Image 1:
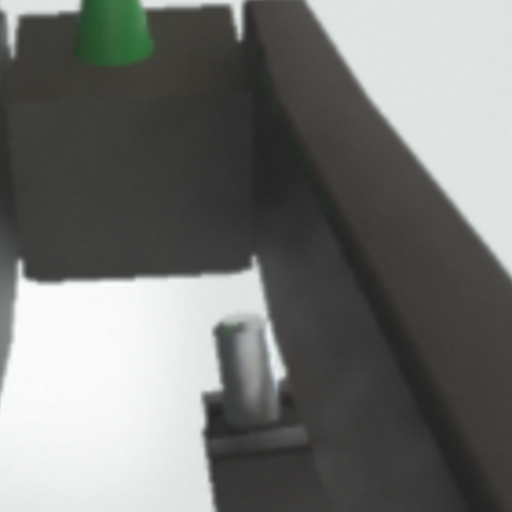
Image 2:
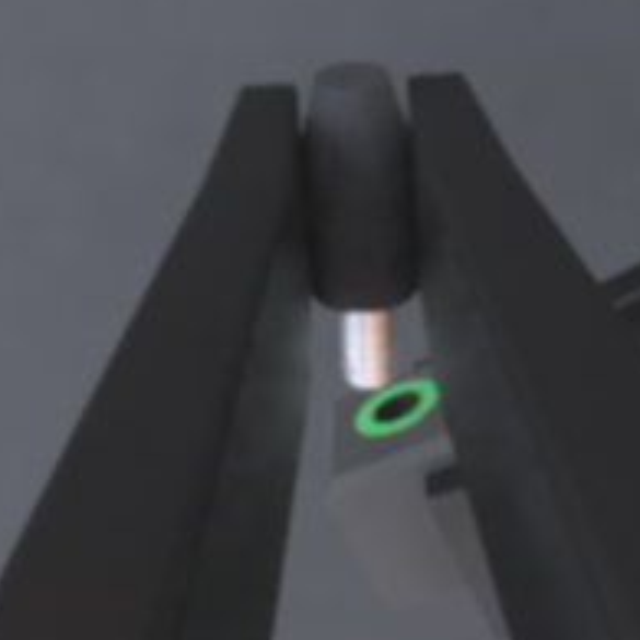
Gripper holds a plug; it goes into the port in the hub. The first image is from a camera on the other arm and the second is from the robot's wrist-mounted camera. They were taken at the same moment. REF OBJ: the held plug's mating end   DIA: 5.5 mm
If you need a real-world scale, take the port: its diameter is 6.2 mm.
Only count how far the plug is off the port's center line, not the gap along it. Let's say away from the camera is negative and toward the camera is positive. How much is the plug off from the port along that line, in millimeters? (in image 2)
+10.6 mm
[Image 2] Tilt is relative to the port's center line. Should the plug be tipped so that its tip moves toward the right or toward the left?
Its tip should move toward the right.
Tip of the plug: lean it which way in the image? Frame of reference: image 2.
Right
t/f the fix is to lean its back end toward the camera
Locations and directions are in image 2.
false
